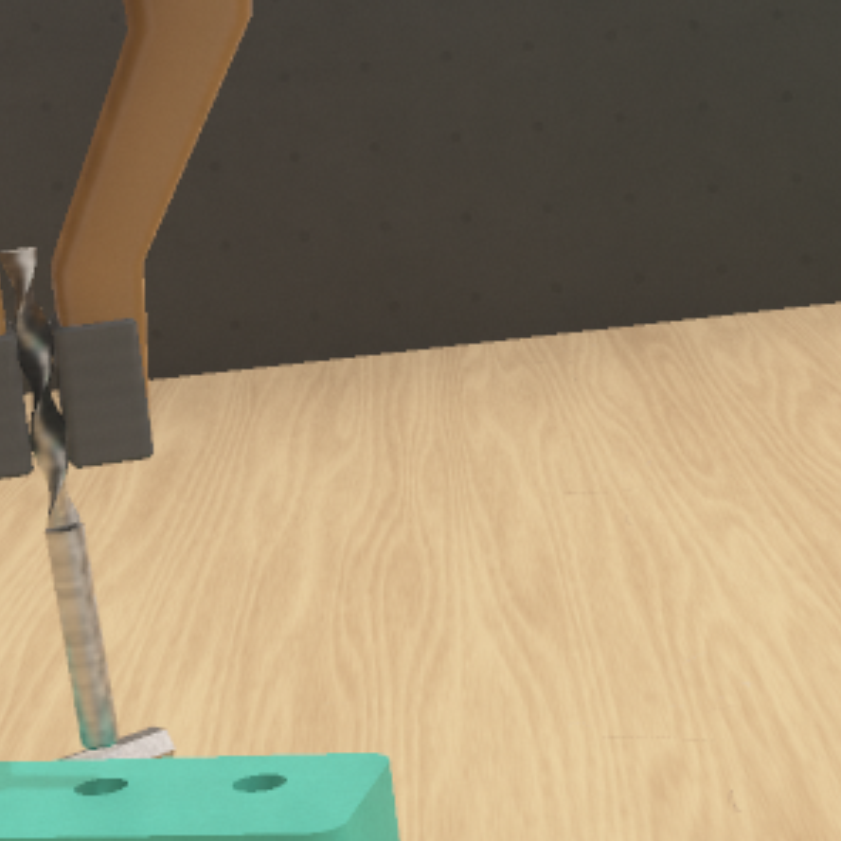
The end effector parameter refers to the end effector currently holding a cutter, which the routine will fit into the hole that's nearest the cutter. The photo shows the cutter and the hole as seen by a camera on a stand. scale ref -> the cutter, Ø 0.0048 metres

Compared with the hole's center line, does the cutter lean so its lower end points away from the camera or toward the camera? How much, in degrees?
0 deg
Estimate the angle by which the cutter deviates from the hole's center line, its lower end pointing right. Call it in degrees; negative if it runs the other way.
2
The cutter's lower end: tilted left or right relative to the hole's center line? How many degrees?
right, 2 deg
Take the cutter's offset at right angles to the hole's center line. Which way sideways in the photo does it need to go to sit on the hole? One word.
left
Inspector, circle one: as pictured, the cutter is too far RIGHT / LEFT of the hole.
Right
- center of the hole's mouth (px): [100, 786]
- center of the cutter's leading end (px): [101, 744]
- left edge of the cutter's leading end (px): [85, 747]
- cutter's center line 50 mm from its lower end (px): [31, 336]
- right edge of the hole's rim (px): [127, 782]
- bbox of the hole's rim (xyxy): [74, 777, 127, 795]
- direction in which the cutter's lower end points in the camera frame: [0.16, 0.98, 0.08]
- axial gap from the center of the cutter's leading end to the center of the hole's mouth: 5 mm
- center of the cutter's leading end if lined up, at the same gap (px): [95, 748]
